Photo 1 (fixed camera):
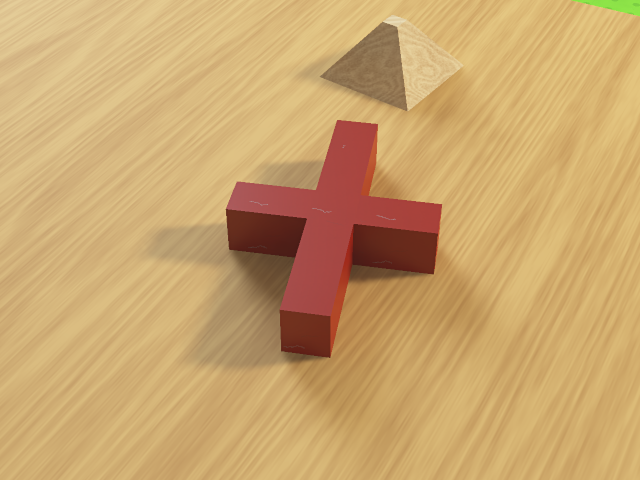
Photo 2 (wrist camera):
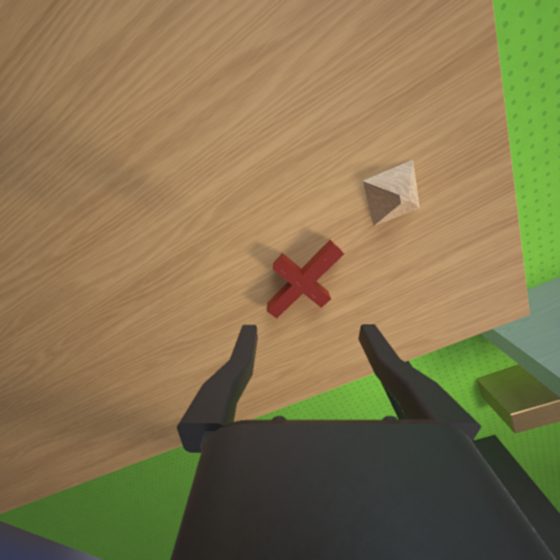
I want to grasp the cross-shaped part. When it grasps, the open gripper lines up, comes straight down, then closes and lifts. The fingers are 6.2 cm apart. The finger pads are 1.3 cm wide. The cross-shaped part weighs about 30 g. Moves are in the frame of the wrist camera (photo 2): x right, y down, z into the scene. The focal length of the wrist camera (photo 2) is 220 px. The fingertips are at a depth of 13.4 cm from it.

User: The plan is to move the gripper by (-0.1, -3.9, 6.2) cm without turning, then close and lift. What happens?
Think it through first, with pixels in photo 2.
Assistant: Open fingertips: (263, 272) and (333, 272)
Their height above the table: 2.4 cm
Way in: clear.
Between the pads: nothing. They close 0.8 cm short of it.
Answer: The fingers miss it, and close on air.

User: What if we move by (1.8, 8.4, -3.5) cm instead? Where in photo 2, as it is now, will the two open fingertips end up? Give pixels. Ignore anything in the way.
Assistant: (289, 538) and (427, 538)

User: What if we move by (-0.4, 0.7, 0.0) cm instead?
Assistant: (251, 344) and (353, 344)

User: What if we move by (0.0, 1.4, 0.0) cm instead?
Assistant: (257, 355) and (359, 355)

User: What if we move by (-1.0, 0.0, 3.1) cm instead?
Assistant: (248, 323) and (330, 322)

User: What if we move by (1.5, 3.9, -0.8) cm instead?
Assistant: (283, 403) and (390, 403)

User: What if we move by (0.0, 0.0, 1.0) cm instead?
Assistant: (259, 329) and (353, 328)

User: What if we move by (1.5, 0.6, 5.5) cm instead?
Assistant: (281, 324) and (353, 324)

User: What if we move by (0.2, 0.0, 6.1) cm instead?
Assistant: (266, 316) and (336, 316)
